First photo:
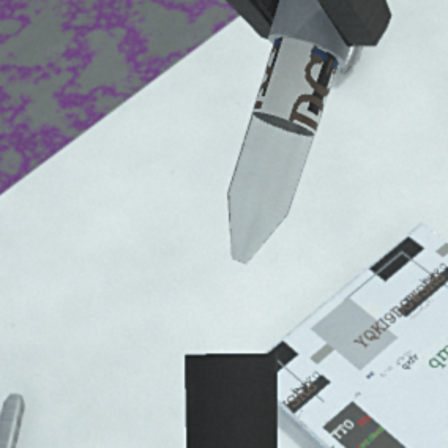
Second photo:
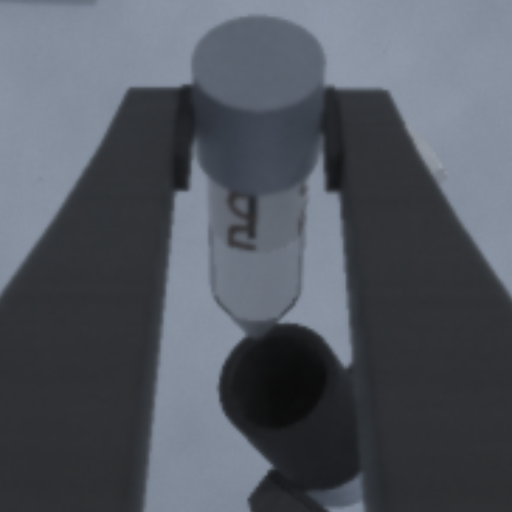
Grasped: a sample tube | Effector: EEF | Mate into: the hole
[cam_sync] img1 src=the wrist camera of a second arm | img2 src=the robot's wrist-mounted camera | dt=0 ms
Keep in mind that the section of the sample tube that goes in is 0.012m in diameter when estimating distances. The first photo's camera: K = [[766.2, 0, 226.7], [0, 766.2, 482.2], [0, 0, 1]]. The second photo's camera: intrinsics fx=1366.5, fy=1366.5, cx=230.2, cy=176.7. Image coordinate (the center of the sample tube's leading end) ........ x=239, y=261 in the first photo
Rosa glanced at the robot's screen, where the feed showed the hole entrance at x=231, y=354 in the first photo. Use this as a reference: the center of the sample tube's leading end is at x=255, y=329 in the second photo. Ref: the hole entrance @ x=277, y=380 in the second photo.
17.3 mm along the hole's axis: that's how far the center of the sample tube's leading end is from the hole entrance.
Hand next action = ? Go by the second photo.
Tilt the sample tube's back end 19 deg to the left and 9 deg toward the bottom of the picture, pivoting on its tip. Move the sample tube 2.7 mm to the left. Then slide it straight in.
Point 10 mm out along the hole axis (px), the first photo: x=230, y=301
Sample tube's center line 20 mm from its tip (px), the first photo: x=274, y=153
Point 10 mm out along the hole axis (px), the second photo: x=254, y=353
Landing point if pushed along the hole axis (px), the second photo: x=294, y=377
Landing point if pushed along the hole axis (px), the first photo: x=240, y=353

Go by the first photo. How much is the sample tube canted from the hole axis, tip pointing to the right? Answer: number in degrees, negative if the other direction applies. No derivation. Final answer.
-19
